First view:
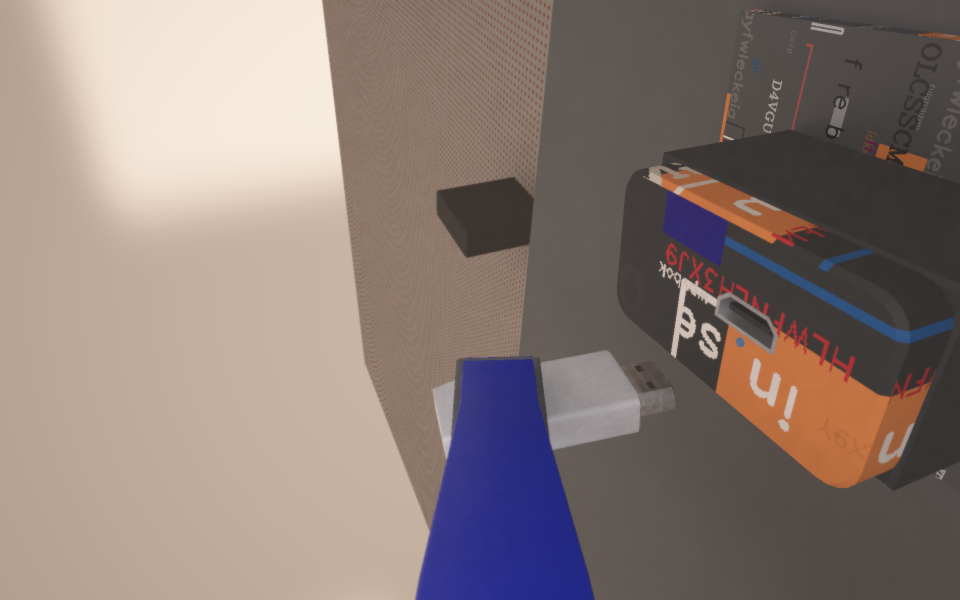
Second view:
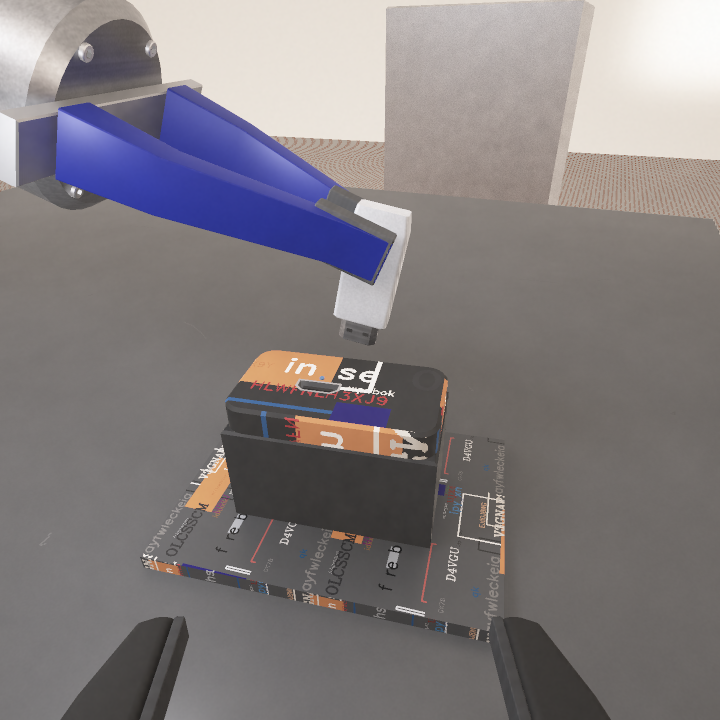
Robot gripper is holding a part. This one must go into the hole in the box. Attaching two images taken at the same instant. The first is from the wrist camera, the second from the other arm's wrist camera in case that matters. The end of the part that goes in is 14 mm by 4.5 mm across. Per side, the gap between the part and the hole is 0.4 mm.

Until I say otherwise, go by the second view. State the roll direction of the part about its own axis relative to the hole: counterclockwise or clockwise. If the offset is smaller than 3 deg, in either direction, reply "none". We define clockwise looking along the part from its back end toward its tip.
none
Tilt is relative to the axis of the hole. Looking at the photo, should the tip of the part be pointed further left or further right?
It should be pointed further right.
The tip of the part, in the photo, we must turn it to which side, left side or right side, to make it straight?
right
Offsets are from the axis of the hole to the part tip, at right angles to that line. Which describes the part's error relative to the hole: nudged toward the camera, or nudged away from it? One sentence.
It's nudged away from the camera.
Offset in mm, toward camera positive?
-15.6 mm
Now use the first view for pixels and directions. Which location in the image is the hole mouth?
(745, 319)
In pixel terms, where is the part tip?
(662, 381)
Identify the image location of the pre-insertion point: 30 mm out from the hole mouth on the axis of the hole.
(616, 357)
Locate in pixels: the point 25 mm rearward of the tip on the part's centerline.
(553, 403)
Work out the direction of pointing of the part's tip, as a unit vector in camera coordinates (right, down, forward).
[0.98, -0.17, 0.13]
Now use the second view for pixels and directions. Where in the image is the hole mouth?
(317, 386)
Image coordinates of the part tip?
(356, 339)
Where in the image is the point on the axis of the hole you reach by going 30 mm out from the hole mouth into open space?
(312, 311)
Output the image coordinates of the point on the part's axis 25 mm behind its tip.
(369, 278)
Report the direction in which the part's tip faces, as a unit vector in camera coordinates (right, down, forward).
[-0.18, 0.83, 0.53]
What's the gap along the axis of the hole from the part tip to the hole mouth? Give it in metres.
0.0099 m
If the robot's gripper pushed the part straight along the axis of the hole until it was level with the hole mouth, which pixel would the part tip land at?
(357, 362)
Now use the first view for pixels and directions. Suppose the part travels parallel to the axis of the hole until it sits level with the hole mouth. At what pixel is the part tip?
(698, 369)
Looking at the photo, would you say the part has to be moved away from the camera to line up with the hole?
No
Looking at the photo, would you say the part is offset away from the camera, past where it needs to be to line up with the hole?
Yes
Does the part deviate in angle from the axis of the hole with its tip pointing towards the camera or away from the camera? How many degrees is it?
10 deg towards
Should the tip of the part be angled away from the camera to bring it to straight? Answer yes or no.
yes
